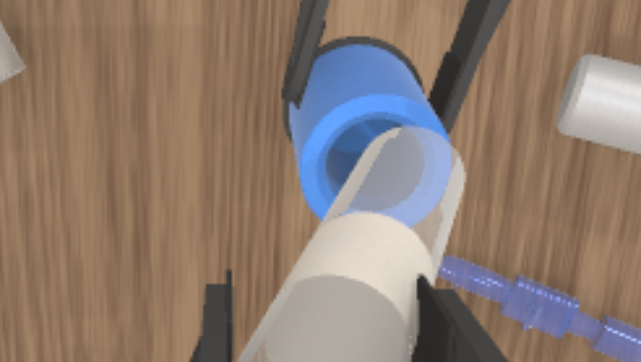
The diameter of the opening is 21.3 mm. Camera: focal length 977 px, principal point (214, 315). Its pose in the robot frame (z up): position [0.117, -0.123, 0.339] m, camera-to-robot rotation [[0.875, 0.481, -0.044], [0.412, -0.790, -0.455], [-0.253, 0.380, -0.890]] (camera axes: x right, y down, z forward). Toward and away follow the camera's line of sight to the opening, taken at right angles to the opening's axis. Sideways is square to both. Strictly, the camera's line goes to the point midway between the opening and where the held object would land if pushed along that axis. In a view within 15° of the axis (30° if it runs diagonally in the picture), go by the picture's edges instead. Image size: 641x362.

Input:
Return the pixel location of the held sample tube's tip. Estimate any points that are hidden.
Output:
(411, 175)
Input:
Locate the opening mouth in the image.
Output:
(375, 169)
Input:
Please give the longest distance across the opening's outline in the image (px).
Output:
101 px
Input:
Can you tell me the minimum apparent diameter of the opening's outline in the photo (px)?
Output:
91 px
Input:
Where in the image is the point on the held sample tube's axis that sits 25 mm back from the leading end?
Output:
(388, 226)
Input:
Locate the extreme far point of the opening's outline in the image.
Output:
(393, 211)
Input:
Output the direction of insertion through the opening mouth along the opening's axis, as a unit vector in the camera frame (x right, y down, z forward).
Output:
[0.01, -0.50, 0.87]
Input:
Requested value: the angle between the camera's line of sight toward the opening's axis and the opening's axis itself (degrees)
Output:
23°
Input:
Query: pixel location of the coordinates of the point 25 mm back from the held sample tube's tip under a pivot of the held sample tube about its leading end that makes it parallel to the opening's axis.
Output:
(436, 231)
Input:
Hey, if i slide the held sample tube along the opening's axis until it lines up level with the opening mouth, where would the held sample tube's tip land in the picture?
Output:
(392, 134)
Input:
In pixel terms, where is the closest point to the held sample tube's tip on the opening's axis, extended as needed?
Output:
(392, 214)
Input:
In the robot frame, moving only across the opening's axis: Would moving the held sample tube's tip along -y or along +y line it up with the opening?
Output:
-y
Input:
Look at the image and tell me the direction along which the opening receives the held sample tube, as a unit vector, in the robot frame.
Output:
[-0.27, 0.00, -0.96]
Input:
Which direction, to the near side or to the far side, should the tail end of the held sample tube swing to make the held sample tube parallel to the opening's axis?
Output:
Far side
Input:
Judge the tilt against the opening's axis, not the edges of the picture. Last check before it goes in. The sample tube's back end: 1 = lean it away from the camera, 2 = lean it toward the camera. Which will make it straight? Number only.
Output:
1
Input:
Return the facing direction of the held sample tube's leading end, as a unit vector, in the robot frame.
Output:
[0.02, 0.11, -0.99]
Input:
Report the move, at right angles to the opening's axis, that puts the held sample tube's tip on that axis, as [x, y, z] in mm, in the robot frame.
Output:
[0.6, -8.4, -0.2]
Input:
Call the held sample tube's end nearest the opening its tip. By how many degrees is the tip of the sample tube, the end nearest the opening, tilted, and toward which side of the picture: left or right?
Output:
16° to the right
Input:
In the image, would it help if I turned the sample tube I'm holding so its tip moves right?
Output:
No
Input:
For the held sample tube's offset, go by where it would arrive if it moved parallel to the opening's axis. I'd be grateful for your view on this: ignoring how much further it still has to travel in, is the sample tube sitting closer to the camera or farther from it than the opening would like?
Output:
closer
